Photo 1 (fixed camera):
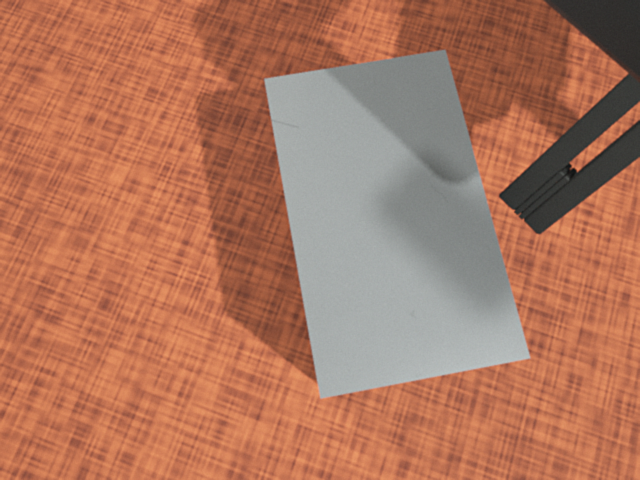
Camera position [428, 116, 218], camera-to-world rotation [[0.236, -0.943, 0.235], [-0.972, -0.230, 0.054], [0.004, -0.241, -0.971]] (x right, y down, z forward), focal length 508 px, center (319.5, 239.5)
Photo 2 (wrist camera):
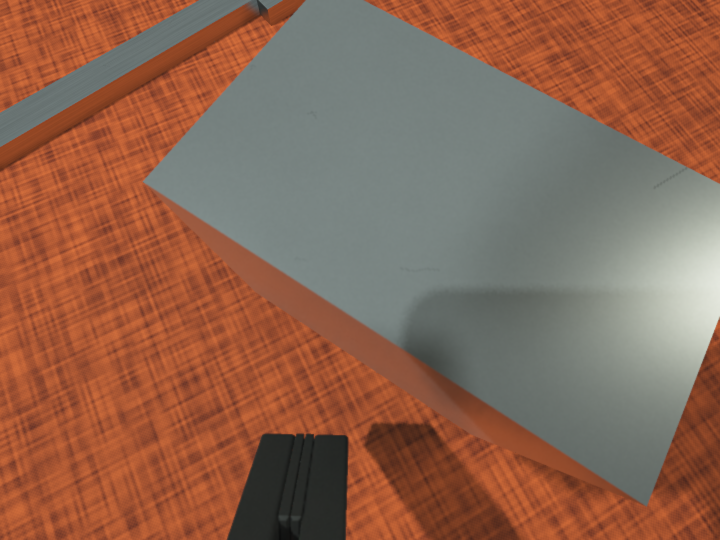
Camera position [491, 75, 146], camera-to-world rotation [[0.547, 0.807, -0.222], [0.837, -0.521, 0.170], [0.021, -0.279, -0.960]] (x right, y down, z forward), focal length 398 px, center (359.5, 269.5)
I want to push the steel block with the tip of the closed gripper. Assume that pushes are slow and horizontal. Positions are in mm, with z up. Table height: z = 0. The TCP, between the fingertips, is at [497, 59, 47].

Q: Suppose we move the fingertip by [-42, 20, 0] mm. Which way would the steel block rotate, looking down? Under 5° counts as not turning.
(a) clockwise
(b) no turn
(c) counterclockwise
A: a

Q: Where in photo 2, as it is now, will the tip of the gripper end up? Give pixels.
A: [290, 257]

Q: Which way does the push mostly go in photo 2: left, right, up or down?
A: up

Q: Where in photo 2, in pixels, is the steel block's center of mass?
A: [416, 264]

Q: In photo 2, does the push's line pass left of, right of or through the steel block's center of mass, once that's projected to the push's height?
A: Left of it
